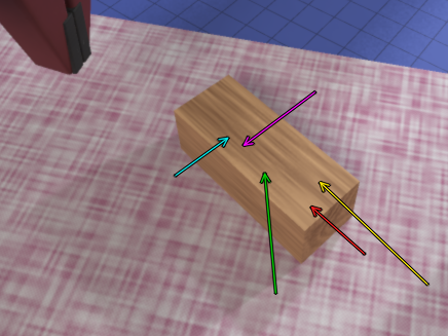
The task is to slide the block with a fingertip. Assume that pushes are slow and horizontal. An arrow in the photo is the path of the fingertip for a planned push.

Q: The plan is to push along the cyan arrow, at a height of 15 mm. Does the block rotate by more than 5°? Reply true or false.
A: true
